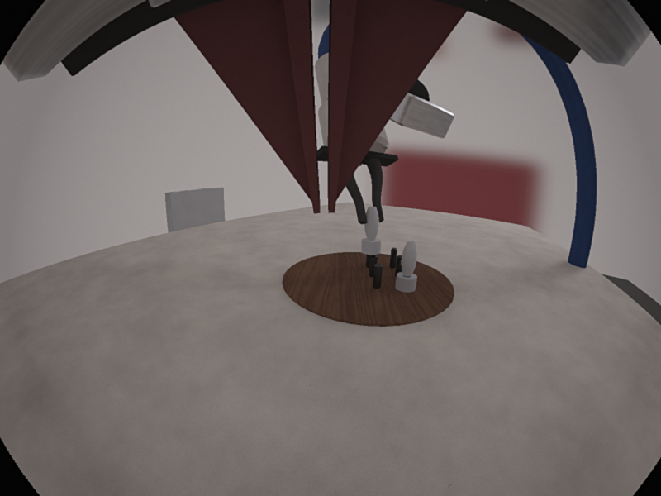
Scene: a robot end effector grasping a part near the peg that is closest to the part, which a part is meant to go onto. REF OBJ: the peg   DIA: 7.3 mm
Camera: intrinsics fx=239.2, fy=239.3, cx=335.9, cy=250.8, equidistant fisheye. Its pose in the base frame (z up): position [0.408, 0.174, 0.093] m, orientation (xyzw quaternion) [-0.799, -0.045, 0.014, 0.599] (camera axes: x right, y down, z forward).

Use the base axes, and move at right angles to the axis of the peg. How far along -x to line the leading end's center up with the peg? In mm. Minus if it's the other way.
-3.5
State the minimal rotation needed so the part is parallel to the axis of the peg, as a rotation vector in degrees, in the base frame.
[1, 2, 0]
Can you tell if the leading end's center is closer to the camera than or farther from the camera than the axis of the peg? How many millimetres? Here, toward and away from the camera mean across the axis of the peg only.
Hard to tell from this view: probably between 13.0 mm closer and 2.0 mm farther. I'd look again from closer, or from another side.
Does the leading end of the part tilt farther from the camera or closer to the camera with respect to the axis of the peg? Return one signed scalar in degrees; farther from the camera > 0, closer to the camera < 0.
-1
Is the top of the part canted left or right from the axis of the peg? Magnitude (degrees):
2° left
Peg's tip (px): x=374, y=254
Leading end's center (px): x=370, y=252
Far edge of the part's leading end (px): x=370, y=249
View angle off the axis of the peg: 73°
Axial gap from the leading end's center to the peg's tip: 2.8 mm
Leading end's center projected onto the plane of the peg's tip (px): x=370, y=255
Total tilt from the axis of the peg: 2°
